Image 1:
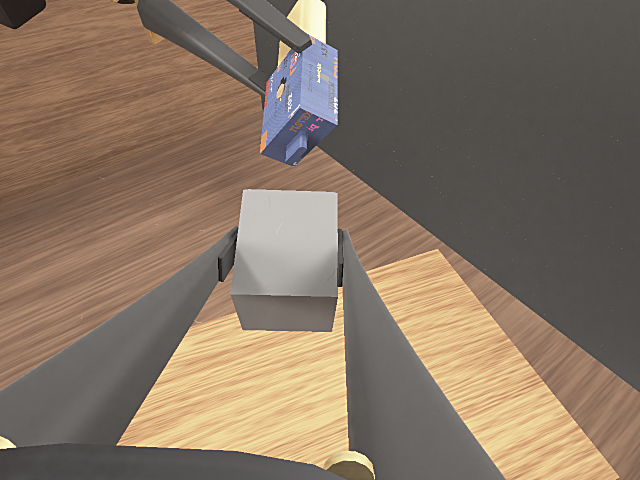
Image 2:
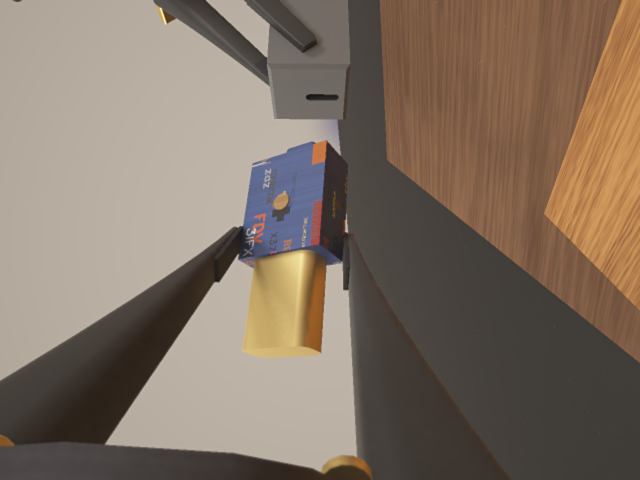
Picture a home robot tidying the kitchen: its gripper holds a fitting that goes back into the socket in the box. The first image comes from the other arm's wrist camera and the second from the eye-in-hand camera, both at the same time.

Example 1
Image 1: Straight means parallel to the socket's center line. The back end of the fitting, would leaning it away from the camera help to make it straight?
Yes
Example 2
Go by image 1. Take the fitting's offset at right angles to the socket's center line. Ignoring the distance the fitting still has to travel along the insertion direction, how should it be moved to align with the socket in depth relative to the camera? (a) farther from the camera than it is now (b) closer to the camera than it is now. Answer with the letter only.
a
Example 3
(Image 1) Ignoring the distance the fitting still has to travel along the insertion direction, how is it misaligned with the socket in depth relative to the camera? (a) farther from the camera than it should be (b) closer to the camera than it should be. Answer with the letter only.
b
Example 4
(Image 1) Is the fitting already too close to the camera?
Yes
